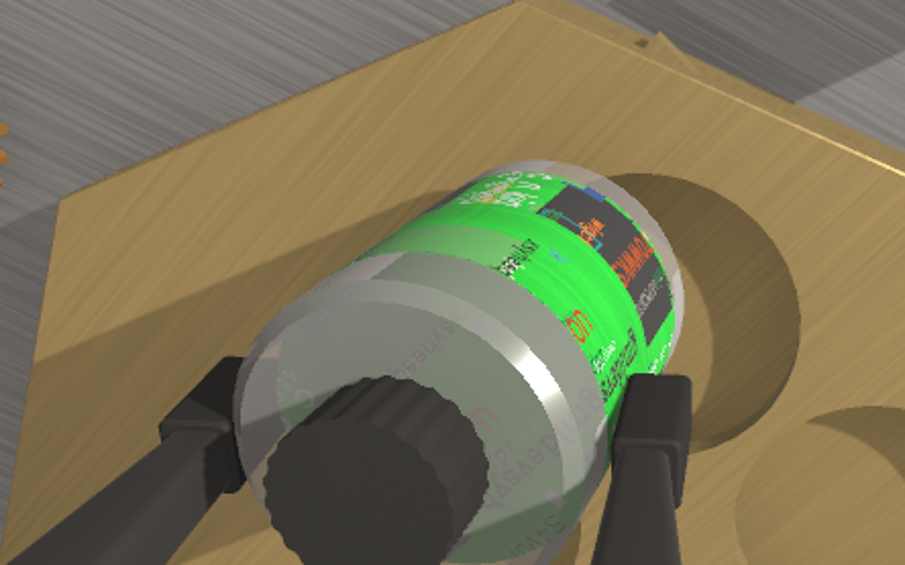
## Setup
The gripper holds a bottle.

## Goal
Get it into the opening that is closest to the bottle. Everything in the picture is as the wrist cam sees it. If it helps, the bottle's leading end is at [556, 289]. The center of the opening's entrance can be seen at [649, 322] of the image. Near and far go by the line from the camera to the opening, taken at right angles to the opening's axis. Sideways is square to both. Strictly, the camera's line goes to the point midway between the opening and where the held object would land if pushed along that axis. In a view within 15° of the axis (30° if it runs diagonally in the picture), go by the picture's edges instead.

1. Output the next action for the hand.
Swing the bottle's back end 5° to the right, pivoting on its leading end. Move the bottle 16.6 mm to the right. Then guide it straight in.
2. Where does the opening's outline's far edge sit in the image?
[588, 440]
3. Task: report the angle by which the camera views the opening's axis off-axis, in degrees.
23
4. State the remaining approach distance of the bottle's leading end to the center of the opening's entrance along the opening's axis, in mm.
8.6 mm
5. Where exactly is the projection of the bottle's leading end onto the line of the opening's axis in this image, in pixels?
[642, 341]
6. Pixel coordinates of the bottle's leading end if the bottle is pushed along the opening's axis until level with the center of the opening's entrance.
[566, 272]
